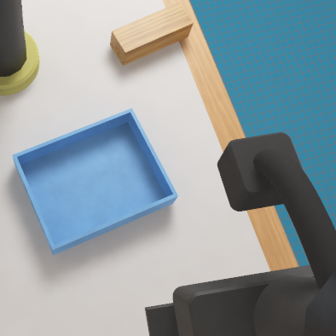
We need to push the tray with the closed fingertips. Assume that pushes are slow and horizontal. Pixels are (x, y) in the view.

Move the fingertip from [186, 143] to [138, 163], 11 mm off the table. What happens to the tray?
It slides along with almost no turn.

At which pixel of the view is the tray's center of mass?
[93, 181]

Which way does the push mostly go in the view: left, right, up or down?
left
